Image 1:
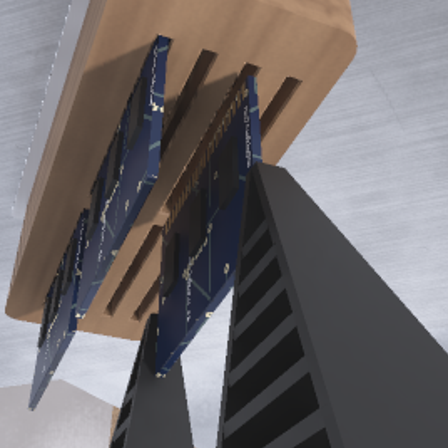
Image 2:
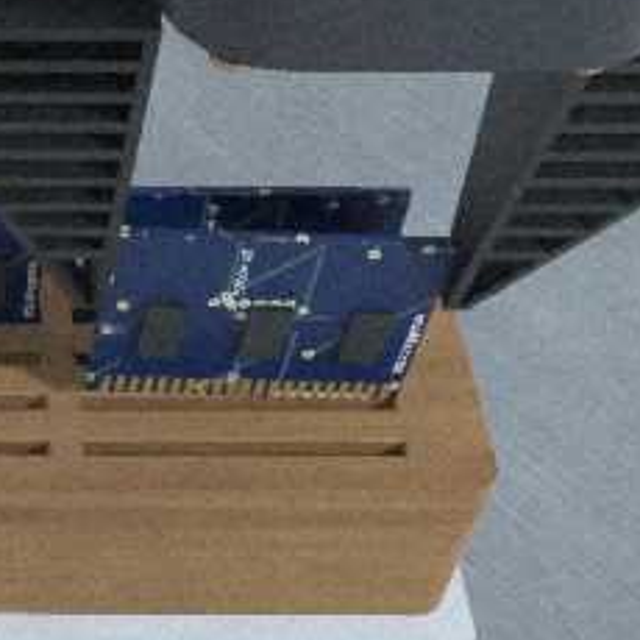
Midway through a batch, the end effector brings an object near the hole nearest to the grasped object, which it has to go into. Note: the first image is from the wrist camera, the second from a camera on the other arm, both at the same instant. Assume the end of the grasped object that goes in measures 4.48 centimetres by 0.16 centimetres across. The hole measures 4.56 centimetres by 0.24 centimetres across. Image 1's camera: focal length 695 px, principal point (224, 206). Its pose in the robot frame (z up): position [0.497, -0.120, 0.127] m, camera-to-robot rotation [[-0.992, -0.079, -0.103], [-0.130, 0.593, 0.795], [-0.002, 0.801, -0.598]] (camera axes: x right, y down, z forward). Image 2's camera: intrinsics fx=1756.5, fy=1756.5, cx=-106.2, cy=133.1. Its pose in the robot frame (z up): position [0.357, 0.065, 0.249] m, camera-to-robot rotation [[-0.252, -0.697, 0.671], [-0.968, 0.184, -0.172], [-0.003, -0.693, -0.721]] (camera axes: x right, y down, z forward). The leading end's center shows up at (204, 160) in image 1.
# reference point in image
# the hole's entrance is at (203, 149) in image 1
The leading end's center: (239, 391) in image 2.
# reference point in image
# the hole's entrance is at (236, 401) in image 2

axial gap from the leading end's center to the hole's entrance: 2.7 mm
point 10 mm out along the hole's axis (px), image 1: (202, 190)
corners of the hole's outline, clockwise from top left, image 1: (245, 64), (258, 68), (171, 215), (160, 213)
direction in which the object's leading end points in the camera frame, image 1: [-0.01, -0.78, 0.63]
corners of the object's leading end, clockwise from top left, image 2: (86, 382), (390, 391), (392, 400), (86, 391)
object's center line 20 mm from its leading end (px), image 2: (266, 305)
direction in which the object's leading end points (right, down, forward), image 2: [-0.04, 0.69, 0.72]
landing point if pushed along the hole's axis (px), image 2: (236, 402)
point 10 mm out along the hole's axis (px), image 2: (246, 360)
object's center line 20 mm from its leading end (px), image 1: (203, 246)
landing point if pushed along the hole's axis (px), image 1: (204, 150)

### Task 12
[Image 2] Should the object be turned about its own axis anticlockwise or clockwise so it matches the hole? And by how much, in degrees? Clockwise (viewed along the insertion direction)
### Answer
0°

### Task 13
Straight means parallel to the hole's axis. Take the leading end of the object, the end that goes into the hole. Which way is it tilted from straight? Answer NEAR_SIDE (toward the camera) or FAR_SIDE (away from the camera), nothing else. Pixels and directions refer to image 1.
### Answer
FAR_SIDE
